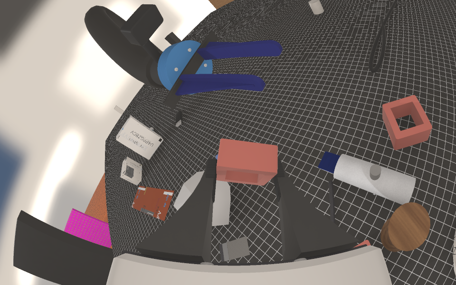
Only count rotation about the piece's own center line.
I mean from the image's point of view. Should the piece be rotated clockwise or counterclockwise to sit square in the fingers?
counterclockwise
